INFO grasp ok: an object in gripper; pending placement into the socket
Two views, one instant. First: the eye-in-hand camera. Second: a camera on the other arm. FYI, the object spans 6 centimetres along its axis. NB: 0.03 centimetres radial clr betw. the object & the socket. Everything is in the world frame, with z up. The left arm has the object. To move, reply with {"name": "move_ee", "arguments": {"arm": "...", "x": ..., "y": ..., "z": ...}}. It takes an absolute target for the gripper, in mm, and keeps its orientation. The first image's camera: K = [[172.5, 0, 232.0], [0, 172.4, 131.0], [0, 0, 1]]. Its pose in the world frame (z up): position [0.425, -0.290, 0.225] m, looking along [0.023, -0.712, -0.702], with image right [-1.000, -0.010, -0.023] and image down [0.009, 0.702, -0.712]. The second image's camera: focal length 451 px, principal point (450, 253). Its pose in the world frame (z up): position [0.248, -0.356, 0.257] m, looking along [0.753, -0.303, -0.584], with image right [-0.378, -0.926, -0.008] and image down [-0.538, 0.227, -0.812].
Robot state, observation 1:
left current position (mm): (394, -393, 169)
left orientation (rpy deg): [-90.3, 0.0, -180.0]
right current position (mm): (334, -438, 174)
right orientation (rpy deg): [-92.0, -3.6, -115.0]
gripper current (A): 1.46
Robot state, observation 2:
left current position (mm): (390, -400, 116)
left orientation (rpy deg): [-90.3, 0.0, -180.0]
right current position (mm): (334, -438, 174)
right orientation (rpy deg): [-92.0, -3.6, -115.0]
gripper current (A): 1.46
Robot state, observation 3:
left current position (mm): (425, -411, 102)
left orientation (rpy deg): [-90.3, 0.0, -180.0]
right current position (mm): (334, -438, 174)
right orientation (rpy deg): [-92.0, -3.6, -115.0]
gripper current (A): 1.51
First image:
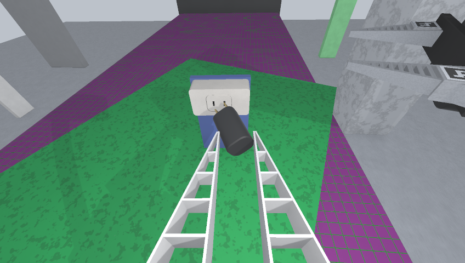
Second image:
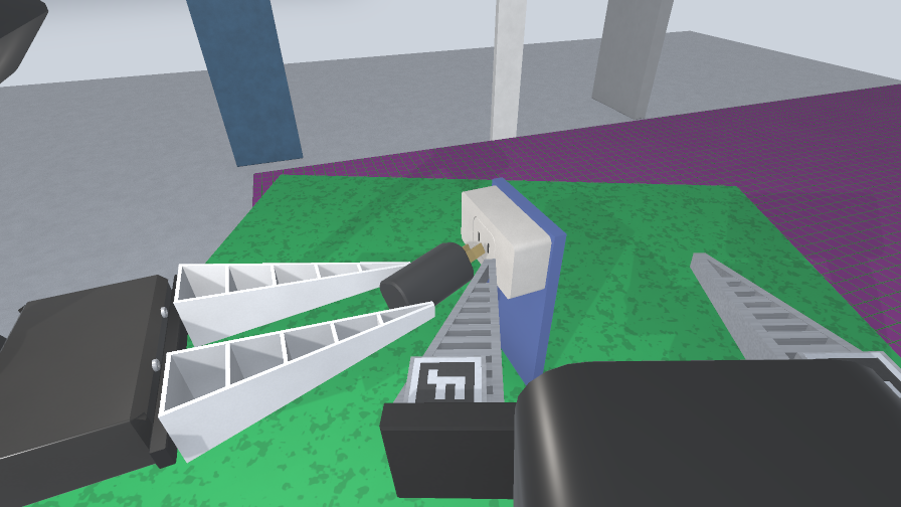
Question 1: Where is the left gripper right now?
(425, -411, 102)
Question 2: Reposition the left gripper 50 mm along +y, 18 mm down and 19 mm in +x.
{"name": "move_ee", "arguments": {"arm": "left", "x": 444, "y": -361, "z": 84}}
